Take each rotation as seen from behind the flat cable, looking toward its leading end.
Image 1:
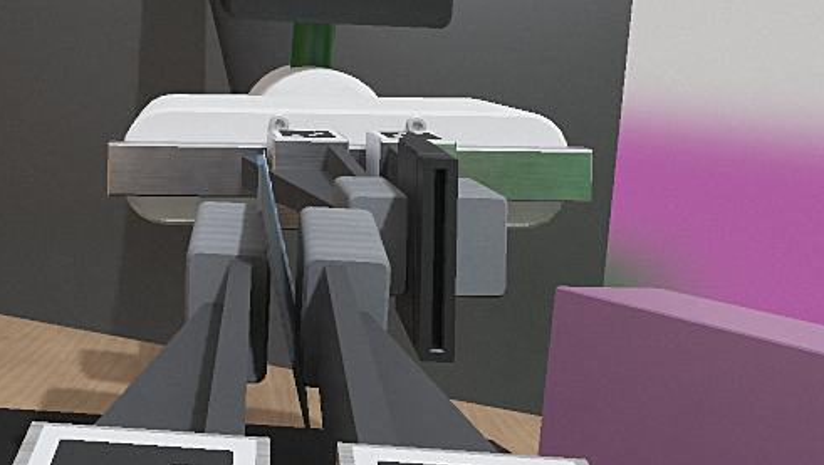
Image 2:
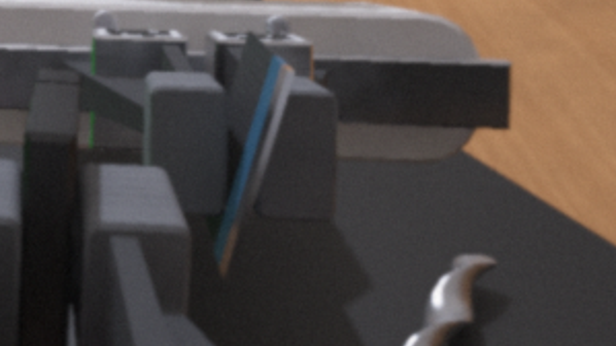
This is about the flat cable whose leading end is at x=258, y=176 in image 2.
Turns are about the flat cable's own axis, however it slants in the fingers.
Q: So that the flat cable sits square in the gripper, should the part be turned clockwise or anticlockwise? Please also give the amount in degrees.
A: 14° clockwise
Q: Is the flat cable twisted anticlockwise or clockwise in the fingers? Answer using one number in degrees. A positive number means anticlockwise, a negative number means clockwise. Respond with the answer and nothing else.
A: 14
